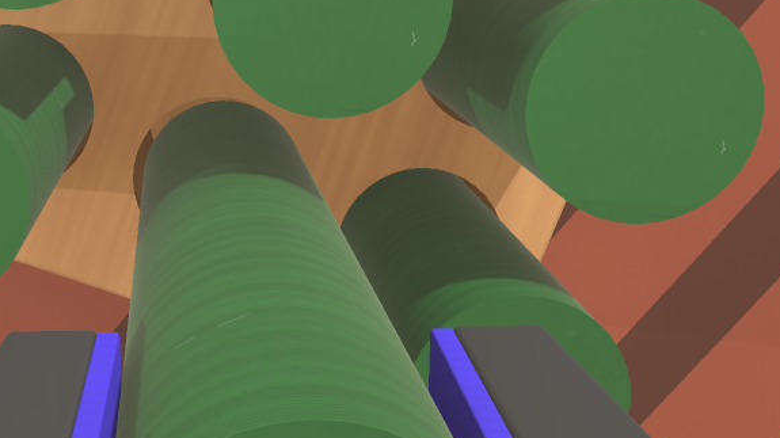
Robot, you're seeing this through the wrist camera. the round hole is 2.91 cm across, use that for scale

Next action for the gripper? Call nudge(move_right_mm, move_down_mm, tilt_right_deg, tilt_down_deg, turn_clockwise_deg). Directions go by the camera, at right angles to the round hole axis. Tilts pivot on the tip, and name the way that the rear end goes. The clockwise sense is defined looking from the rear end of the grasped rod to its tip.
nudge(-1.1, 1.2, -2, 0, 0)
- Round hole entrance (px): (216, 179)
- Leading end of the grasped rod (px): (223, 178)
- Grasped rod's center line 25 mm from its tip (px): (231, 222)
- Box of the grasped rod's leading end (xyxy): [143, 100, 302, 254]
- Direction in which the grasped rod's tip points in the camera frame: [-0.02, -0.18, 0.98]

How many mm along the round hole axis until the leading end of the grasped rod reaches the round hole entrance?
Can't tell exactly from nearly end-on: probably 0 to 18 mm. A look from the side would help.
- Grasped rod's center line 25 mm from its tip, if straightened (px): (225, 222)
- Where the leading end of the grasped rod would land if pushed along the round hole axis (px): (222, 172)
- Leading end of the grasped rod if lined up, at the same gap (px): (216, 185)
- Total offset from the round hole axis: 1.6 mm
